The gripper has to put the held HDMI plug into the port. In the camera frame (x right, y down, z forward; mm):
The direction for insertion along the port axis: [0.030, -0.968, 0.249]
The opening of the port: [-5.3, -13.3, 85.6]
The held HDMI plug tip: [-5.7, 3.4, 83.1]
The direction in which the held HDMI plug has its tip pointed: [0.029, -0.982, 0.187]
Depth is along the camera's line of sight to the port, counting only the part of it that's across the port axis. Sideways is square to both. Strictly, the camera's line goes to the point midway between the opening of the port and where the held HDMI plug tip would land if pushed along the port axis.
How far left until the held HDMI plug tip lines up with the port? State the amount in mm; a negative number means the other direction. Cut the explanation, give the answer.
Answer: 0.3
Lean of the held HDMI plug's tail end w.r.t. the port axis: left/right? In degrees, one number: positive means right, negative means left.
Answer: 0.4
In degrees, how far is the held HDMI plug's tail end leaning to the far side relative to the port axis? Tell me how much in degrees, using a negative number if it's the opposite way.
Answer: 3.7
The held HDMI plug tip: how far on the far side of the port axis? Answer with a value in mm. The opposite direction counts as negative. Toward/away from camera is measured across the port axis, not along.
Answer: 1.7
